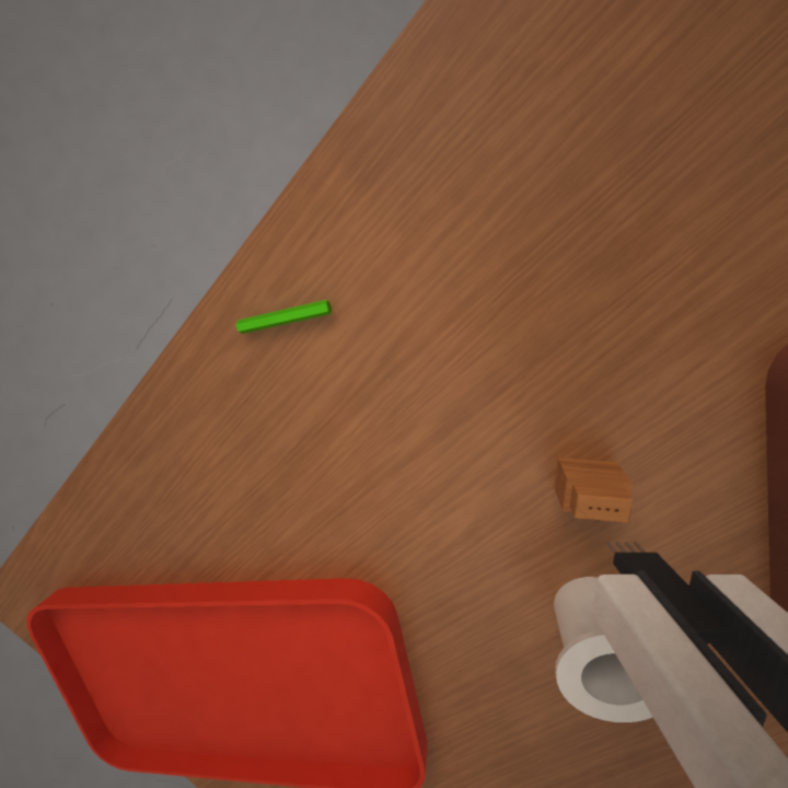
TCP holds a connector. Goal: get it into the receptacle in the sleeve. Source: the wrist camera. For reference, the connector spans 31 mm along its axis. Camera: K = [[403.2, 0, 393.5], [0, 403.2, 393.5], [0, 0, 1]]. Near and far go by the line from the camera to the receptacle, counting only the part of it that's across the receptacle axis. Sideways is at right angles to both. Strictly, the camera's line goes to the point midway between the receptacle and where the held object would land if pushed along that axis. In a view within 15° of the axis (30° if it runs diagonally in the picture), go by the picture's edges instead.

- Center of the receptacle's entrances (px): (603, 509)
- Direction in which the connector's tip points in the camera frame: [0.00, -0.27, 0.96]
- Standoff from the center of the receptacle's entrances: 16.4 mm
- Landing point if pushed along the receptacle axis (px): (603, 510)
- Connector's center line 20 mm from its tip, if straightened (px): (651, 597)
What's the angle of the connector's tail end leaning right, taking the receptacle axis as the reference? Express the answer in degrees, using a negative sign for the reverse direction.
9
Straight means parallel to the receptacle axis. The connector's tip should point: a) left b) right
b
